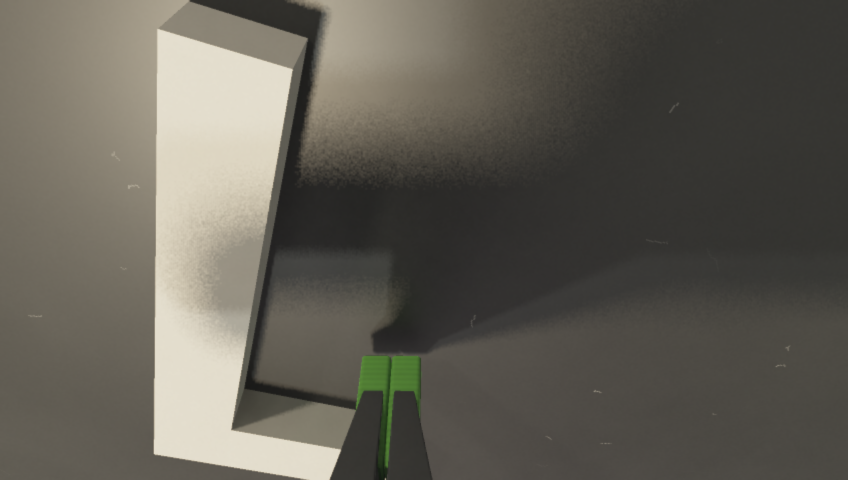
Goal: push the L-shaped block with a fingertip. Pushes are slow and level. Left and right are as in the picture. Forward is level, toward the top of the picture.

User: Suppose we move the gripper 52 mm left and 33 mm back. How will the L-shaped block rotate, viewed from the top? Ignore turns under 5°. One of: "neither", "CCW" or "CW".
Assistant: CW

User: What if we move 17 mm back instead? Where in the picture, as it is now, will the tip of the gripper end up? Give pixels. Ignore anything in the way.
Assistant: [394, 404]
